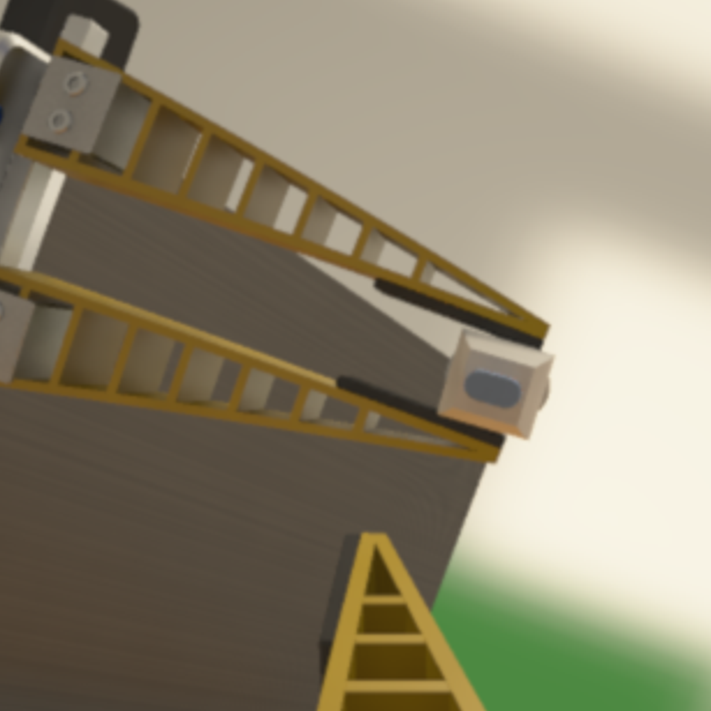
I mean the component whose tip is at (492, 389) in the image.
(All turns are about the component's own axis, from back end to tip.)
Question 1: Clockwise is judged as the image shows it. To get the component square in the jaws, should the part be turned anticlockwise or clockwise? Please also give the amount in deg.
clockwise, 4 degrees
